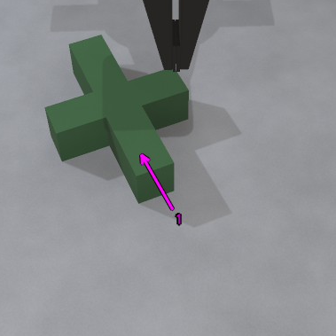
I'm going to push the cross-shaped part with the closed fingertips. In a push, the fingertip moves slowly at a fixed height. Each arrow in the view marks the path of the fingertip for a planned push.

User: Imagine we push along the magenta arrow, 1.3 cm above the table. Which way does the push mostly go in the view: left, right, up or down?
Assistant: up

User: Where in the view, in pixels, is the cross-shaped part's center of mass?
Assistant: (118, 113)

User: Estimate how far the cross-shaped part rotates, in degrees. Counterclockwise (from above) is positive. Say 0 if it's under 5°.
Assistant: 0
